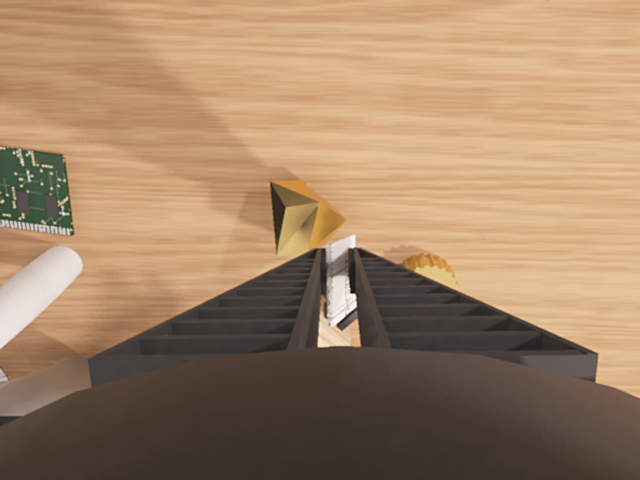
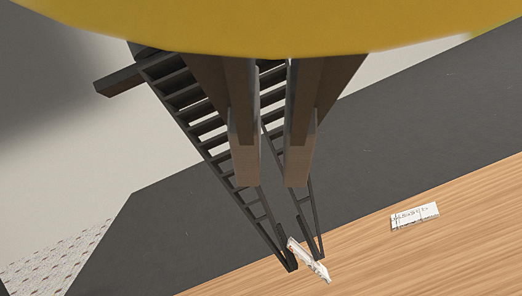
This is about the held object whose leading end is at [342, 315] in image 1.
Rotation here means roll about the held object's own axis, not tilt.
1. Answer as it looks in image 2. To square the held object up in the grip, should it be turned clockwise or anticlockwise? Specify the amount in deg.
25° clockwise
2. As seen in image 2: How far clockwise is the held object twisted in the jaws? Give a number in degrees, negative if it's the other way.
-25
